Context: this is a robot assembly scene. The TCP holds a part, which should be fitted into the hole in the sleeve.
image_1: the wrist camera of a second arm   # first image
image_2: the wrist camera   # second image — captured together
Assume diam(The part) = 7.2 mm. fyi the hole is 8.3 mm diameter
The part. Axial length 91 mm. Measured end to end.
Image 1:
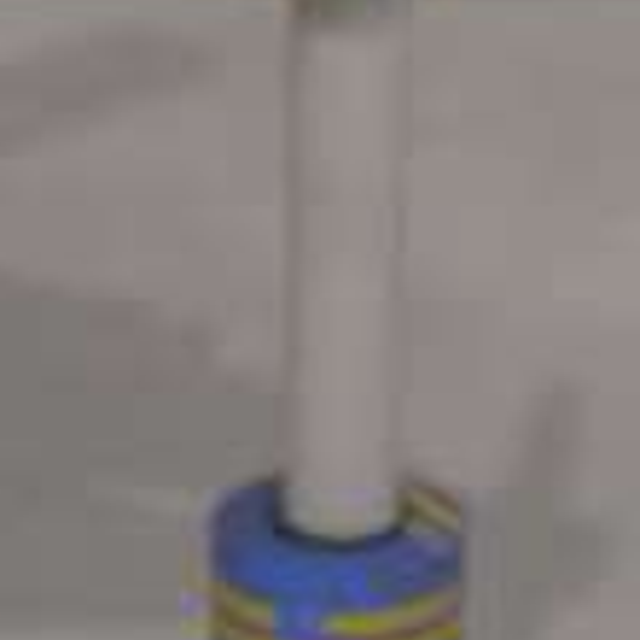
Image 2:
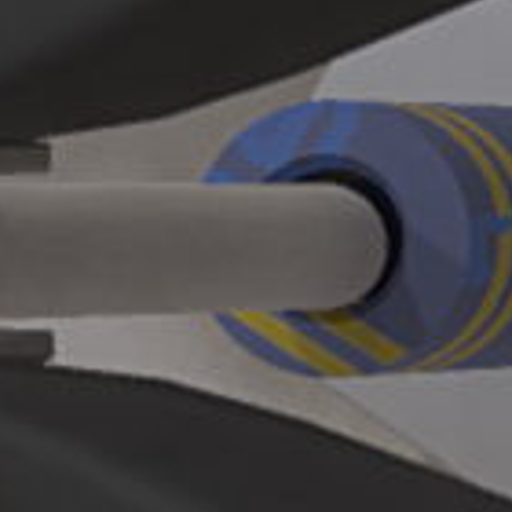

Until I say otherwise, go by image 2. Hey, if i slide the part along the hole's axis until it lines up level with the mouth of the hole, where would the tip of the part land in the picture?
[324, 246]
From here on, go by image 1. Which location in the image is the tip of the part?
[342, 513]
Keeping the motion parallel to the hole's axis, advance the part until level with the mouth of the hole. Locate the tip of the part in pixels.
[342, 515]
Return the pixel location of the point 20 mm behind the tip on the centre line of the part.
[347, 220]
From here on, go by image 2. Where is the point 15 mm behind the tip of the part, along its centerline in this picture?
[159, 249]
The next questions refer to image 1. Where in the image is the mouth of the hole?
[340, 518]
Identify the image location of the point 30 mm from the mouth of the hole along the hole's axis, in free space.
[347, 68]
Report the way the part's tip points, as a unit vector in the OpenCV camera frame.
[-0.10, 0.93, 0.37]
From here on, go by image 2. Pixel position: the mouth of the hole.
[322, 239]
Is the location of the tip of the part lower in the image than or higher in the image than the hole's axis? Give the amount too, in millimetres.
0.4 mm lower
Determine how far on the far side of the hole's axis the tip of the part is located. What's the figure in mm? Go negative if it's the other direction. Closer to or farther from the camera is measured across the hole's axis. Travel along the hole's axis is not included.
-0.1
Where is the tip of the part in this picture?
[322, 246]
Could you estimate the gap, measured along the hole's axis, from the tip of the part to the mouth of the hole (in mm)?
0.2
